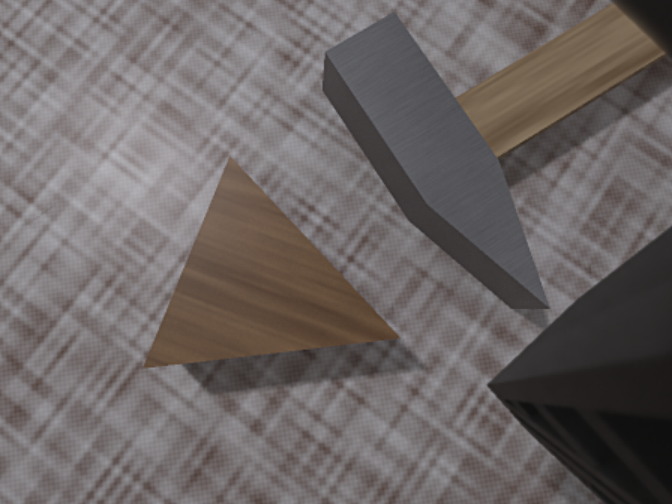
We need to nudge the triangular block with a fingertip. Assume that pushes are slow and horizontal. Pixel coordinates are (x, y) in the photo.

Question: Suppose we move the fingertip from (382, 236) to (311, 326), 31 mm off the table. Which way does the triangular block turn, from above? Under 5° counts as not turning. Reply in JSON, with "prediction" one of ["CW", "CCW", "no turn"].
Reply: {"prediction": "CW"}
